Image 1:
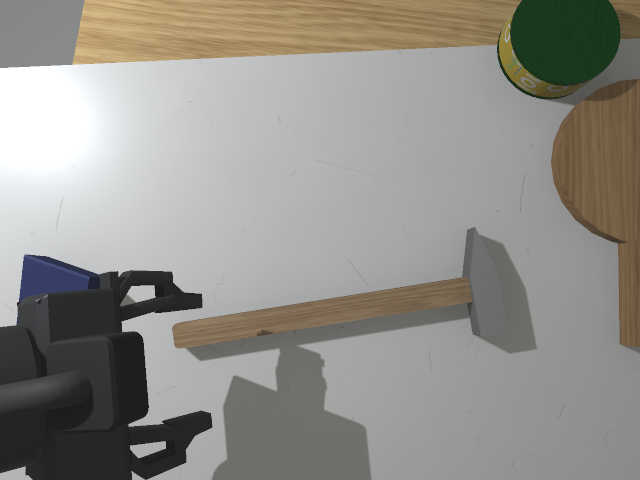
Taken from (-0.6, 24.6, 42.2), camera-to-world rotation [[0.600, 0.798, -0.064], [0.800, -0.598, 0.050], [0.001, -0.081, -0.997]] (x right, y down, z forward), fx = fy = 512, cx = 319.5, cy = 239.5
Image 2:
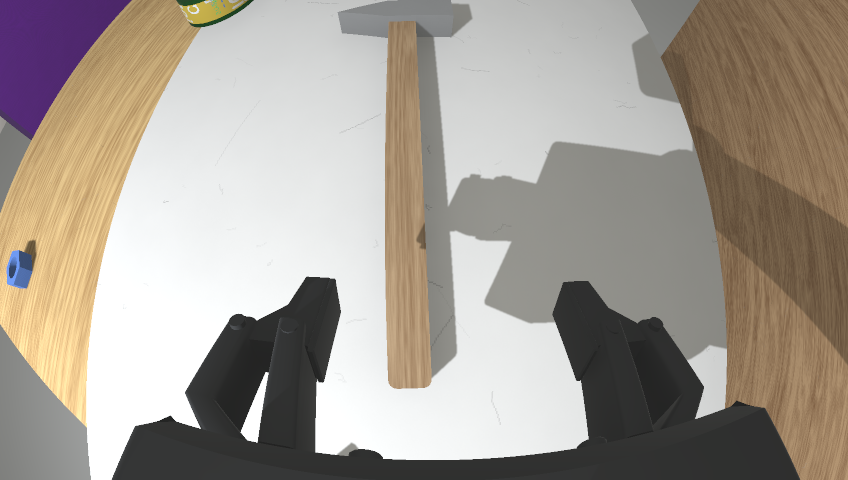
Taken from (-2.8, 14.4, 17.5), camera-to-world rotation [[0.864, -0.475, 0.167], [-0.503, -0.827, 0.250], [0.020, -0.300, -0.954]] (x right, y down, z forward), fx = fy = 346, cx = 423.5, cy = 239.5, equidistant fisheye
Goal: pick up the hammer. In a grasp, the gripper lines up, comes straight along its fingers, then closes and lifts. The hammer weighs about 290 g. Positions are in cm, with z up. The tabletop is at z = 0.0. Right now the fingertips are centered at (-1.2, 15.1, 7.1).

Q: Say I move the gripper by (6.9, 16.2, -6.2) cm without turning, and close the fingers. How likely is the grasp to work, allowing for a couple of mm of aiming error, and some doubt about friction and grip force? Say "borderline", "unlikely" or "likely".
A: likely

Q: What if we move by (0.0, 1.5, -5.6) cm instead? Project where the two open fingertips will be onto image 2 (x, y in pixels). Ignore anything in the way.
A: (350, 285) and (495, 288)

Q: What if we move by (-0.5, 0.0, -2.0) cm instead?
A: (338, 310) and (525, 313)

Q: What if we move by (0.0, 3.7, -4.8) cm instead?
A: (326, 241) and (473, 244)

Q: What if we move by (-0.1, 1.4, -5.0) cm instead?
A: (345, 285) and (496, 288)

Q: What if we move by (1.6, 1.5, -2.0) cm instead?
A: (369, 248) and (547, 252)

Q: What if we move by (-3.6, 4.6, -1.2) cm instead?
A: (219, 239) and (389, 244)
